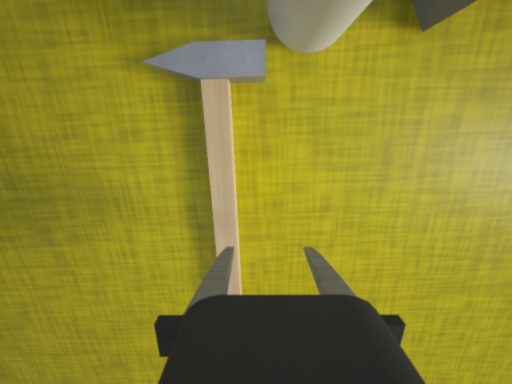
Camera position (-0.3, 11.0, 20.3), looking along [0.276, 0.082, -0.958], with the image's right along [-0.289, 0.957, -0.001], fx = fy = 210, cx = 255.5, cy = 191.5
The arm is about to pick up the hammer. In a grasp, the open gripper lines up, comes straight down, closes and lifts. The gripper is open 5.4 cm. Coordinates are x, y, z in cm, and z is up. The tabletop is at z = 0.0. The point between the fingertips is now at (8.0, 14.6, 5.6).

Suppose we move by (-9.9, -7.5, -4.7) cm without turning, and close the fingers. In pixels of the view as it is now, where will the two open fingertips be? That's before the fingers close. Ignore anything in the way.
(184, 97) and (248, 96)

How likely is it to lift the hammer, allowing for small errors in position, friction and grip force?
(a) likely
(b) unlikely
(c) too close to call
a
